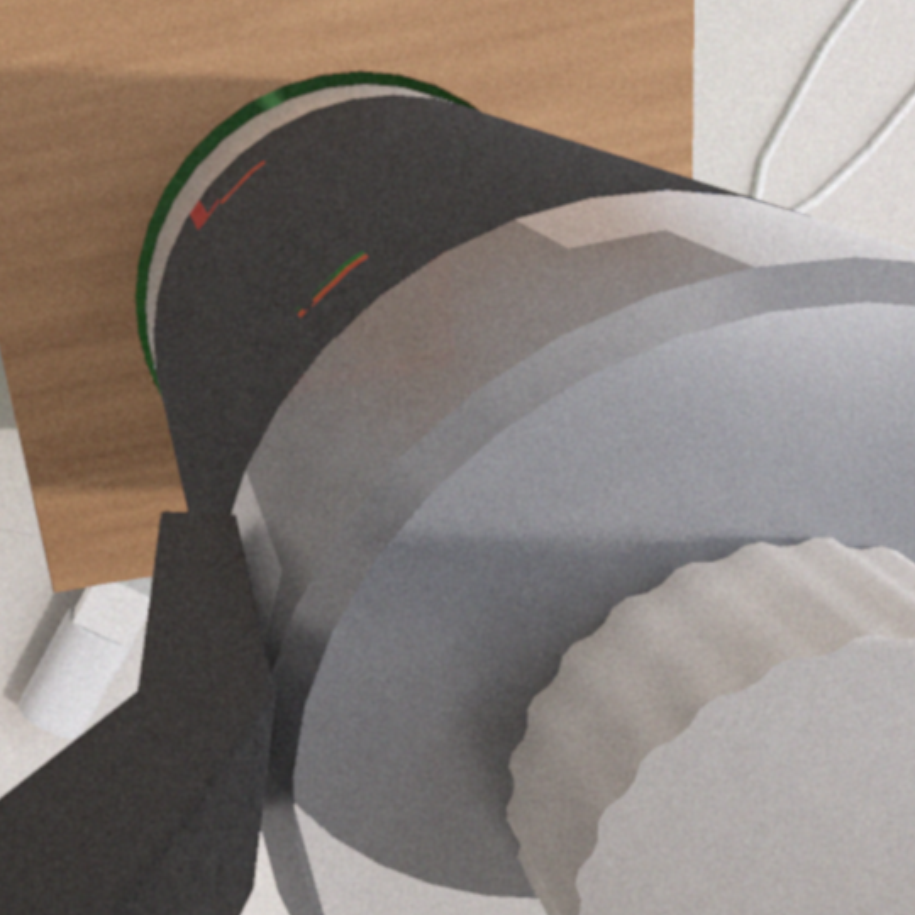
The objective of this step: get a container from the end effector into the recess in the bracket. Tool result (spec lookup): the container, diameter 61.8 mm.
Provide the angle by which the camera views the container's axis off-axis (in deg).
16.7

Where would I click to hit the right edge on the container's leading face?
(532, 299)

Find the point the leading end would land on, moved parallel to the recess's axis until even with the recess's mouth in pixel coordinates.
(344, 297)

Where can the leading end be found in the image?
(346, 300)

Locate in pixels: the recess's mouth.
(344, 297)

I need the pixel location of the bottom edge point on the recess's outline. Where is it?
(328, 494)

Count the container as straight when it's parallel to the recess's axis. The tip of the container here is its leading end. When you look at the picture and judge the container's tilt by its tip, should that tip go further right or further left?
The tip should go further right.
